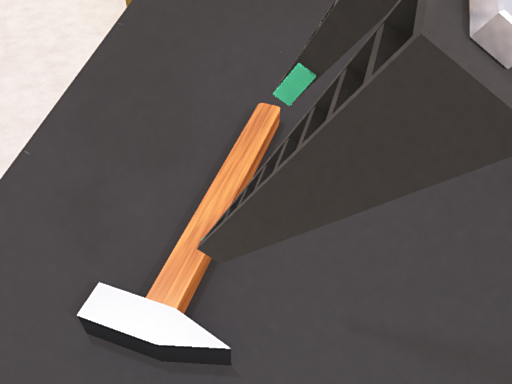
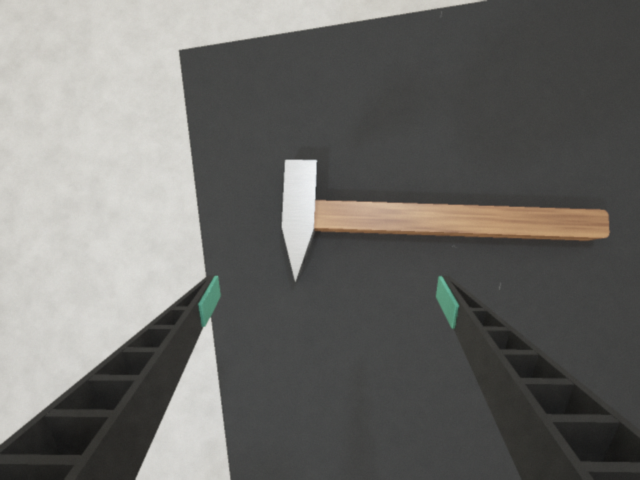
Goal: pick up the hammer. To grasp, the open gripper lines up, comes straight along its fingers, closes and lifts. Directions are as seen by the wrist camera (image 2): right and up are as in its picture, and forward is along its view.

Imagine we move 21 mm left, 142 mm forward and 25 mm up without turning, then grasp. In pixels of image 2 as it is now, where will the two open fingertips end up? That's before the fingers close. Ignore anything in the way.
[241, 234] and [355, 234]

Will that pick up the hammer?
Yes.

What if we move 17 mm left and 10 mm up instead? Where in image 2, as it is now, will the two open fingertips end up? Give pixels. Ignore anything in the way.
[181, 263] and [398, 263]

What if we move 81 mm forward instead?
[253, 270] and [397, 270]
